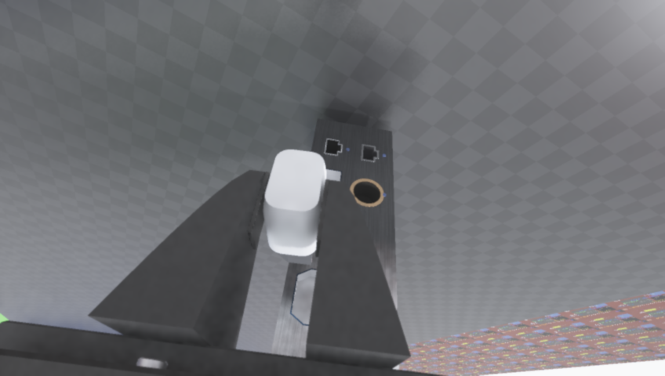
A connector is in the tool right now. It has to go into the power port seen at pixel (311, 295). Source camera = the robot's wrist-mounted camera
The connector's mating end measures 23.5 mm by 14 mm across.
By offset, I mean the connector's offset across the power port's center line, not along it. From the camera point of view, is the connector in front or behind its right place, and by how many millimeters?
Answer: Behind, 12.0 mm
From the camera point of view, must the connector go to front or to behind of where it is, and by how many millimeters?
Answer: To front, 12.0 mm
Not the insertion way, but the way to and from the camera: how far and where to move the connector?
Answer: 12.0 mm closer to the camera
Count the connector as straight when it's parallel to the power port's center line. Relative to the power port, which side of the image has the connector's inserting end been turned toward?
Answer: Right
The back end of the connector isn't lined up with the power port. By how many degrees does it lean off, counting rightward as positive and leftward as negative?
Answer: -3°
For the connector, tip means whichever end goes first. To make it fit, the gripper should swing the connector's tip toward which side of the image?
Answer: Left
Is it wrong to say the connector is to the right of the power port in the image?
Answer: Yes
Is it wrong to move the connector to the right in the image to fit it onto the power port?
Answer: No
